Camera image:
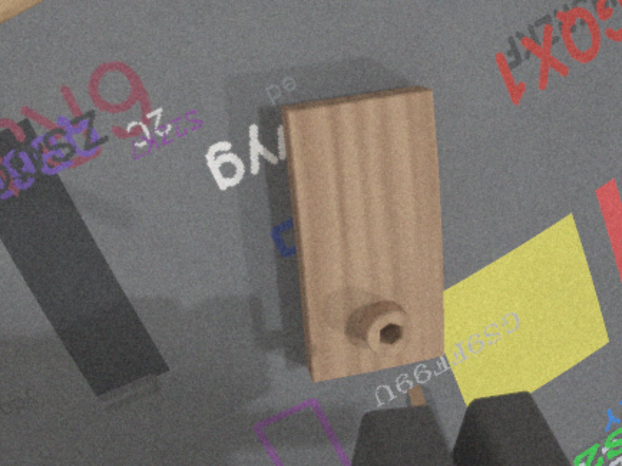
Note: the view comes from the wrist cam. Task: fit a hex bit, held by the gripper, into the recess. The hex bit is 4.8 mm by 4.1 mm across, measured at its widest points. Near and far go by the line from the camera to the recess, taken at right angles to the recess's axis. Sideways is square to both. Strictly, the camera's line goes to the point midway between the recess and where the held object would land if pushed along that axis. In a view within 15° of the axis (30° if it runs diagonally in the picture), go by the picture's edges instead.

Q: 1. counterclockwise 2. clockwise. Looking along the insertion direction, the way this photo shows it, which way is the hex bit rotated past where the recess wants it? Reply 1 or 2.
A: 2
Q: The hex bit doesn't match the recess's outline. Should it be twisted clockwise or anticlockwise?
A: anticlockwise
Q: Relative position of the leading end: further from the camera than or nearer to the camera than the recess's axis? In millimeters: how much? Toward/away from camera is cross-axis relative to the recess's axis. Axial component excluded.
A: further, 2 mm
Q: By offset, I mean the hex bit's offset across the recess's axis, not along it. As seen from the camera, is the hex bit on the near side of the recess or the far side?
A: far
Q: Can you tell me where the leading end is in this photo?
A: [417, 394]
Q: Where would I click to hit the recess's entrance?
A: [390, 334]
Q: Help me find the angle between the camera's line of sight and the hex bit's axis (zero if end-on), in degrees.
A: 34°
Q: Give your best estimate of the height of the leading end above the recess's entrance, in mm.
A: 19 mm
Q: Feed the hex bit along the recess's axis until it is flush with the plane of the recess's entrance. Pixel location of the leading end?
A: [387, 347]
